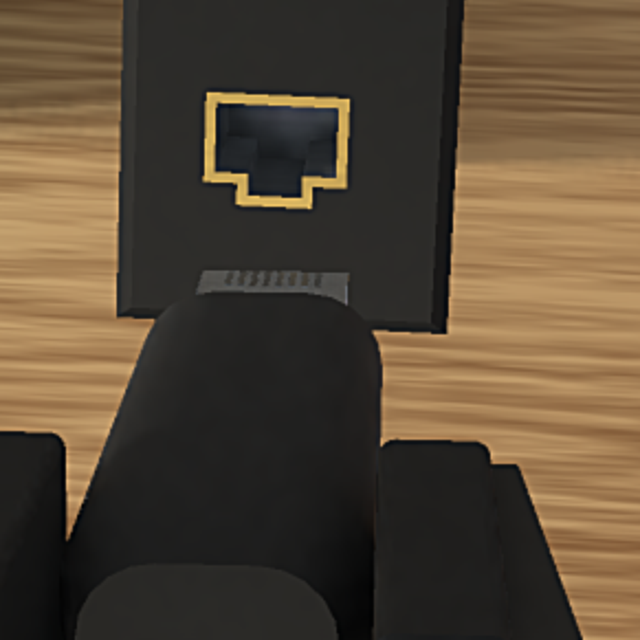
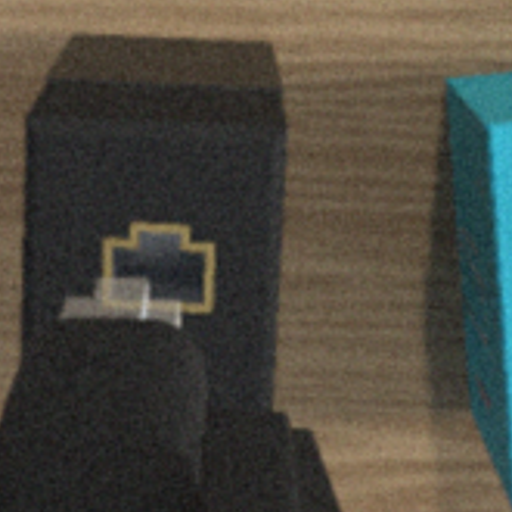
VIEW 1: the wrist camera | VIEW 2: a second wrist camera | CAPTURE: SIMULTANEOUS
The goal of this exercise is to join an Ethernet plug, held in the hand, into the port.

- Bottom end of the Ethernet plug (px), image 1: (275, 310)
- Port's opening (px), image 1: (276, 140)
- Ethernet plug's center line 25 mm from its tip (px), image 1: (251, 430)
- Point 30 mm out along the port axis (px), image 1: (252, 226)
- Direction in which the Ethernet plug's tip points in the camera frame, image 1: [0.04, -0.16, 0.99]
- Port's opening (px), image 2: (158, 275)
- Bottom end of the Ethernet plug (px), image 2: (123, 328)
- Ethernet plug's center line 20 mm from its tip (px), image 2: (109, 404)
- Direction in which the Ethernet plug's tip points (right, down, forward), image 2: [0.04, -0.16, 0.99]
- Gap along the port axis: 0.035 m
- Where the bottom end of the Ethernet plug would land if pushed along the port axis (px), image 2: (140, 234)
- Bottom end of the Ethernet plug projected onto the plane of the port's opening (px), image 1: (299, 193)

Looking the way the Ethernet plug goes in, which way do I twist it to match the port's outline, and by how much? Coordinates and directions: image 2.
Clockwise, 2°

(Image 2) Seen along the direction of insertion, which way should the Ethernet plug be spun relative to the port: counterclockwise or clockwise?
It should be spun clockwise.

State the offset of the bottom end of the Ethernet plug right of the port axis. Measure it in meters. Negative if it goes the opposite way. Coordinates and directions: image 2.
-0.003

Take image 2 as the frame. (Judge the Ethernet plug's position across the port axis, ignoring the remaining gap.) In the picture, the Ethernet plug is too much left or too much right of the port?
Too much left

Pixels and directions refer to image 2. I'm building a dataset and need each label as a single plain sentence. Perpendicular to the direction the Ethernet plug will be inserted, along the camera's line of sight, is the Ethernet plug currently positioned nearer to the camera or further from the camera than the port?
It is positioned nearer to the camera.
